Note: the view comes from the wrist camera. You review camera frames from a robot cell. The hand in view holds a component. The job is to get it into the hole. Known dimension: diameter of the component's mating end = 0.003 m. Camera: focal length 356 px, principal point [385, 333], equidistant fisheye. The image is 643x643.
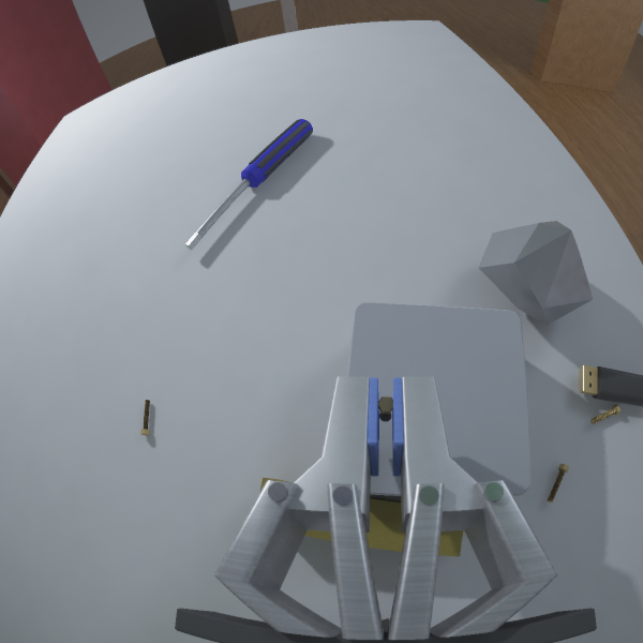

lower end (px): [383, 409]
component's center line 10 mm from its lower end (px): [385, 407]

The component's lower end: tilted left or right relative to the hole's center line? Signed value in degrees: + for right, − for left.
-3

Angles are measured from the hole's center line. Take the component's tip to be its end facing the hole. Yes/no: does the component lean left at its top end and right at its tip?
no
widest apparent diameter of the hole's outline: 13 px
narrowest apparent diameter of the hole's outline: 12 px

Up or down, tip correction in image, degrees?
Down 8°

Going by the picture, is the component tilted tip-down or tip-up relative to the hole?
tip-up
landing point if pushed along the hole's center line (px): [384, 414]

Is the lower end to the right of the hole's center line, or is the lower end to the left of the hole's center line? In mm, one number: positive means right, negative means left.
-0.5

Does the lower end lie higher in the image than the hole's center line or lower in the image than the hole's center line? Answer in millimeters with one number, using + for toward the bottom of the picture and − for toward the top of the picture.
-0.6

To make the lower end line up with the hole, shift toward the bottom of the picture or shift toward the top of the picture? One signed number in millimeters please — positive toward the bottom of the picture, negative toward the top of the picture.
+0.6
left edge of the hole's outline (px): [379, 415]
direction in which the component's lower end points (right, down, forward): [-0.04, 0.29, 0.96]
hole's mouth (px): [385, 415]
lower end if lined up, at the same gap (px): [385, 411]
